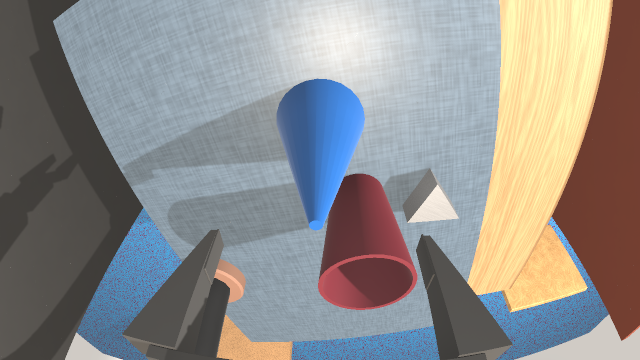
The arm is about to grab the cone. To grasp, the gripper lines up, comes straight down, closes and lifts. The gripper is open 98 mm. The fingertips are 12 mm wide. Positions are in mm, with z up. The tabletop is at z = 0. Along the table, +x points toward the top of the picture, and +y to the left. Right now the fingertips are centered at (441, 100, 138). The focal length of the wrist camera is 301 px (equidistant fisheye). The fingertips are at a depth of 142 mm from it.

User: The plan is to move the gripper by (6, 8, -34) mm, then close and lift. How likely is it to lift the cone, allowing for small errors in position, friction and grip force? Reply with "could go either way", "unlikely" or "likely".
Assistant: could go either way
